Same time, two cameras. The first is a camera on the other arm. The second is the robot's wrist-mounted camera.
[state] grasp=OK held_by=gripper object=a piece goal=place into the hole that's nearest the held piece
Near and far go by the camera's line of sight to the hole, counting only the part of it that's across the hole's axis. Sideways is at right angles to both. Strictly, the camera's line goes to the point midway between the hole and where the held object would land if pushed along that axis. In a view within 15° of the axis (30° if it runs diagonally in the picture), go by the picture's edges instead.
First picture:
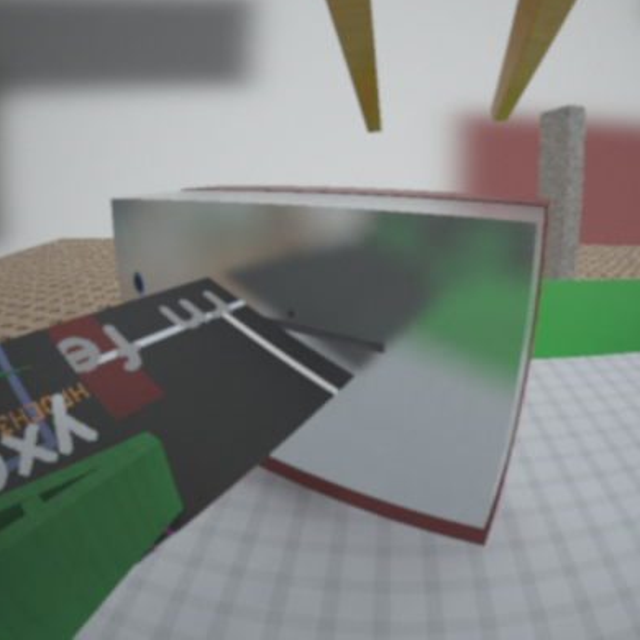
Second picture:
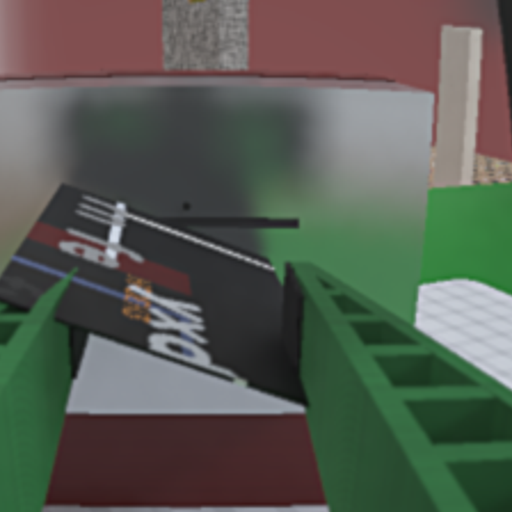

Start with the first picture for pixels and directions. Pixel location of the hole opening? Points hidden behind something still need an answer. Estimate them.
(292, 327)
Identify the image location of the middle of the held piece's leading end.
(273, 323)
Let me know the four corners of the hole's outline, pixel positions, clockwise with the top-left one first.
(222, 304), (385, 344), (384, 354), (223, 312)
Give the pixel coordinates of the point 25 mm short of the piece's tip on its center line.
(210, 356)
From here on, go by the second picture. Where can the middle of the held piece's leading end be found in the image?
(166, 221)
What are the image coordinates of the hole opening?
(186, 222)
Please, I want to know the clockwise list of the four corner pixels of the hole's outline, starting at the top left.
(73, 218), (299, 218), (299, 228), (74, 228)
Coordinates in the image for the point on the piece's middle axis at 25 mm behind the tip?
(167, 247)
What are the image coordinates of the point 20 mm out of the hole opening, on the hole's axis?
(186, 244)
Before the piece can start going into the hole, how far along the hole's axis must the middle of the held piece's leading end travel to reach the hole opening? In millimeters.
1.9 mm
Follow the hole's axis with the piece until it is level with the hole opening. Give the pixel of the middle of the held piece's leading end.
(166, 220)
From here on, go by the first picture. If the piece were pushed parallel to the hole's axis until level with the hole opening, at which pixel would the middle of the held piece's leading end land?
(278, 321)
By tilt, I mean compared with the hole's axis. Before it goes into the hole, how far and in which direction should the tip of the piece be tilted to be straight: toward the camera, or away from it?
2° toward the camera
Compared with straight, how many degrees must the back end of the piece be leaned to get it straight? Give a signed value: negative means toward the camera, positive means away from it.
+2°
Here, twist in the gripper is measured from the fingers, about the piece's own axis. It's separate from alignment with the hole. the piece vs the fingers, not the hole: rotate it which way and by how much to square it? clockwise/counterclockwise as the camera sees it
counterclockwise, 21°
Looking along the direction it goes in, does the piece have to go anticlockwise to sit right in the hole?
Yes
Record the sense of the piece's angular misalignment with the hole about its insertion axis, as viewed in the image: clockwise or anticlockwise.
clockwise
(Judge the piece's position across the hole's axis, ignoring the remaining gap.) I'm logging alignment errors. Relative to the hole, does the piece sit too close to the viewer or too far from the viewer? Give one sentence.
It sits too far from the viewer.
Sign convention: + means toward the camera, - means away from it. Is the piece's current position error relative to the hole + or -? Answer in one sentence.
The error is -.
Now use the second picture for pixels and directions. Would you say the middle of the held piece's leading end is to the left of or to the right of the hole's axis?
left
